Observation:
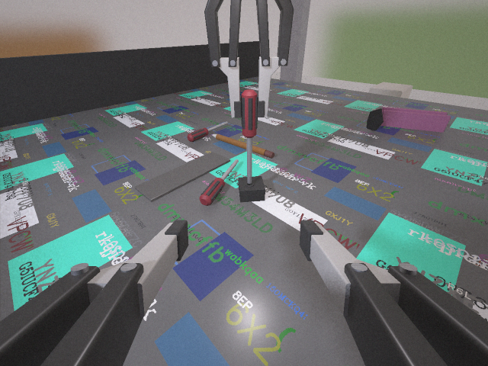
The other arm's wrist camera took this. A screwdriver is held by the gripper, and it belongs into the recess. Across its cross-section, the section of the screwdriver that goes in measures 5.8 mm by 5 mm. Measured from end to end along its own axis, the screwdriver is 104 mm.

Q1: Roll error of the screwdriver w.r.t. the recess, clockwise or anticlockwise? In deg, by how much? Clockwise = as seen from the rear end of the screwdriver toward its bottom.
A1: Can't tell exactly from this view: somewhere between 50° clockwise and 34° anticlockwise. I'd look again from closer, or from another side.
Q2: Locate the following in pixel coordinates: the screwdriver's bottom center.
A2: x=249, y=182
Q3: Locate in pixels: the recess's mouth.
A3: x=249, y=183
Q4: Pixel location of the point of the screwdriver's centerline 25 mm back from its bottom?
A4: x=249, y=164
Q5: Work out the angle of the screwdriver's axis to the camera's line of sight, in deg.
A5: 56
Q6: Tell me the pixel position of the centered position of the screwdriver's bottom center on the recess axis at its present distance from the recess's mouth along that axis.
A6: x=249, y=182
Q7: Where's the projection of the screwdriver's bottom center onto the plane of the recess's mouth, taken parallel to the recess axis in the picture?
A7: x=249, y=183
